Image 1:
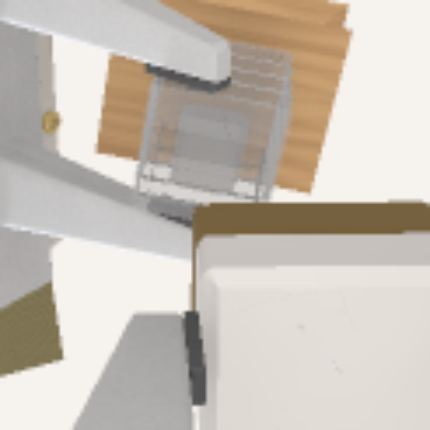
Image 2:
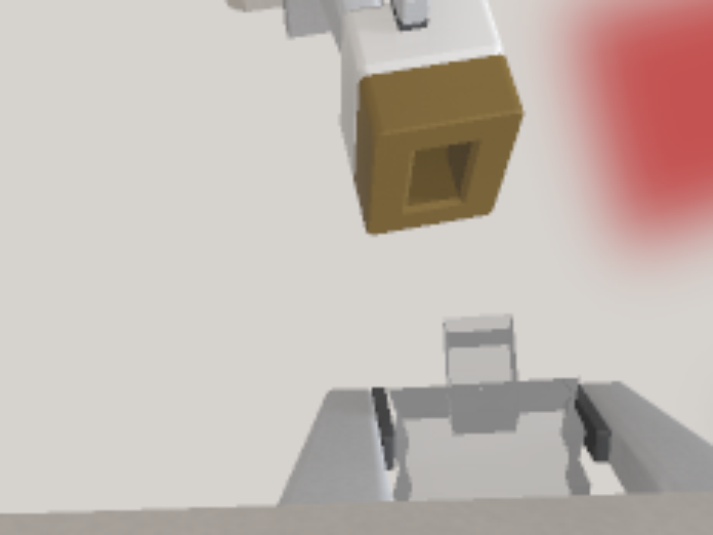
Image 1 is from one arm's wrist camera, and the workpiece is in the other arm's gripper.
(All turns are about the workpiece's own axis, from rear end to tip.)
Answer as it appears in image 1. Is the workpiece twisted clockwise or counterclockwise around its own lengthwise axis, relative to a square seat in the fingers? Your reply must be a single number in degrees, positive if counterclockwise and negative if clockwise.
-10

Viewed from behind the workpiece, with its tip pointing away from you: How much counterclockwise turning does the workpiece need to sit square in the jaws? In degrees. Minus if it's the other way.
-10

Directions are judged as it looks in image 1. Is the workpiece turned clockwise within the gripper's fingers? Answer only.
Yes
